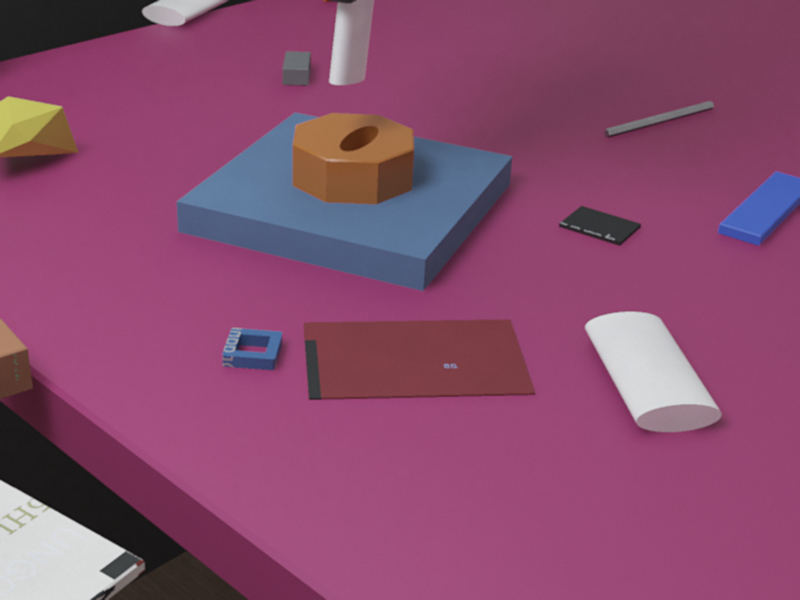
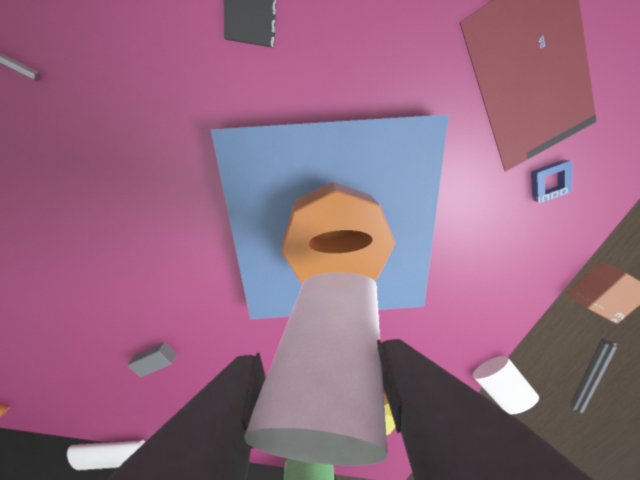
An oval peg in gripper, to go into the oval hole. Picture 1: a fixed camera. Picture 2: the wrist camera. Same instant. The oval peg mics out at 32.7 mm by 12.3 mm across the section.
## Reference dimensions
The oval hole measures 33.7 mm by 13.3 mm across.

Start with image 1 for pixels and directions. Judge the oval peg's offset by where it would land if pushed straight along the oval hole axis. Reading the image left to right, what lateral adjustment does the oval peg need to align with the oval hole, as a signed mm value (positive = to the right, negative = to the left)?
+6.3 mm
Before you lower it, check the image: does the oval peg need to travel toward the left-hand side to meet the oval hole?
No
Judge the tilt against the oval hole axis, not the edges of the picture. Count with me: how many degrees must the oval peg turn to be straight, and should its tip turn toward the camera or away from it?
10.1 degrees, away from the camera.
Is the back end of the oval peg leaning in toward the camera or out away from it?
away
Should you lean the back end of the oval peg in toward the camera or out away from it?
toward
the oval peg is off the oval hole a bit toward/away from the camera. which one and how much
away, 7.3 mm
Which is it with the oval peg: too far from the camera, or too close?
Too far from the camera, 7.3 mm.
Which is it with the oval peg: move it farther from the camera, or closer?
Move it closer to the camera, 7.3 mm.
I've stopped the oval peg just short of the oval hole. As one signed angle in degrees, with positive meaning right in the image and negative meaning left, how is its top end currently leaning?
4.9°
